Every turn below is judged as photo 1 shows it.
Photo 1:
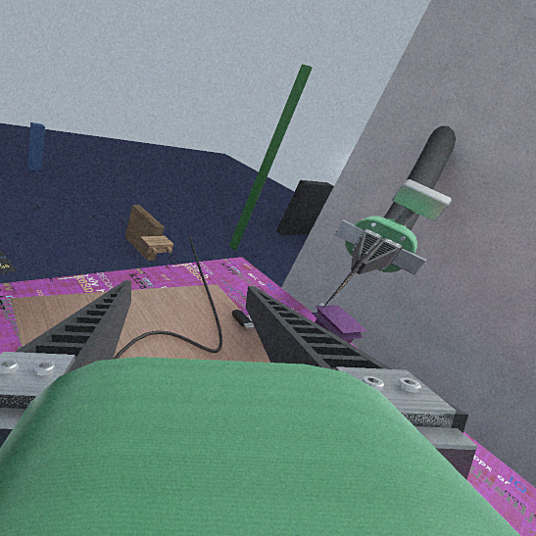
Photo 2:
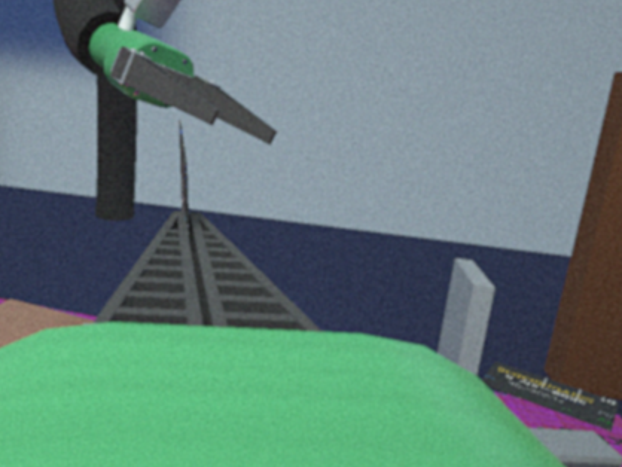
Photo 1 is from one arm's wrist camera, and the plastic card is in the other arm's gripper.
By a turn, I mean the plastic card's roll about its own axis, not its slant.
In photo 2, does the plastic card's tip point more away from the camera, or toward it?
away
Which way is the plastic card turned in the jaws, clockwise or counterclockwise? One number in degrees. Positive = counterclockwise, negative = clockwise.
-5
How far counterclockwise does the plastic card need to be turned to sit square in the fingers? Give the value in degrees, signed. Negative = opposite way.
+5
